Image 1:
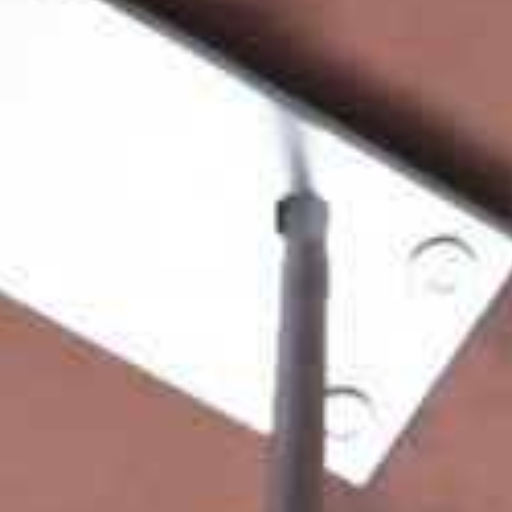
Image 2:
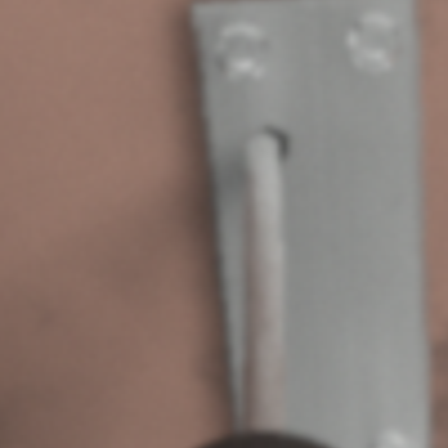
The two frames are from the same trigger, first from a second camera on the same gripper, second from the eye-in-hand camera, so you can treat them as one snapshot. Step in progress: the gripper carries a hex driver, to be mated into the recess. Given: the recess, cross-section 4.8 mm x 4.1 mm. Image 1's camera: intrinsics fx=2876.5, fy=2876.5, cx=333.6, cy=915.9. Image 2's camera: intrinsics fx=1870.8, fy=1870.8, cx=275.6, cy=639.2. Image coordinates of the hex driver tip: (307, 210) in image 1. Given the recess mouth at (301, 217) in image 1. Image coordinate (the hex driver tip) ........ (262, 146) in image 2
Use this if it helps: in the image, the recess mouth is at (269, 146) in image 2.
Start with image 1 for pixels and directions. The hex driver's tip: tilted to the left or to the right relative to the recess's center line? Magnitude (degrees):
right, 0.9°

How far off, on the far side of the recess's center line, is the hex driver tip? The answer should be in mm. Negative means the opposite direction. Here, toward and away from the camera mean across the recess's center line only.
-1

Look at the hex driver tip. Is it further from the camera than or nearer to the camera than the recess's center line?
nearer
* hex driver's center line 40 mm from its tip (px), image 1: (298, 438)
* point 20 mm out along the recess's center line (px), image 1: (300, 325)
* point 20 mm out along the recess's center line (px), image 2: (270, 214)
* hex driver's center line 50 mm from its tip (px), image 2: (263, 347)
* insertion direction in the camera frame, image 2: [-0.01, -0.60, 0.80]
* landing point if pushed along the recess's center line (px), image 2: (262, 146)
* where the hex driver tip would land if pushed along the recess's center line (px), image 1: (307, 209)

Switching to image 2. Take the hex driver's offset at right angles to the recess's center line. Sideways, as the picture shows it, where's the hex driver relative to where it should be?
Too far left

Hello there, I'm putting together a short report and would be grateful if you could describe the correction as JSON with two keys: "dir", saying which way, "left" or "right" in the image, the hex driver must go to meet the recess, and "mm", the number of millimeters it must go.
{"dir": "right", "mm": 1}
